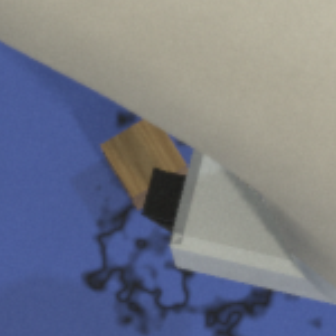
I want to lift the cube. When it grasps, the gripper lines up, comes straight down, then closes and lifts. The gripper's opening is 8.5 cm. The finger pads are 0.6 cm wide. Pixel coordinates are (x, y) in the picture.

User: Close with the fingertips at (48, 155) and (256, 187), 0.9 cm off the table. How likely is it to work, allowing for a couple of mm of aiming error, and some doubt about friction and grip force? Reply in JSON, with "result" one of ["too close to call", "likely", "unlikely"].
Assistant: {"result": "too close to call"}
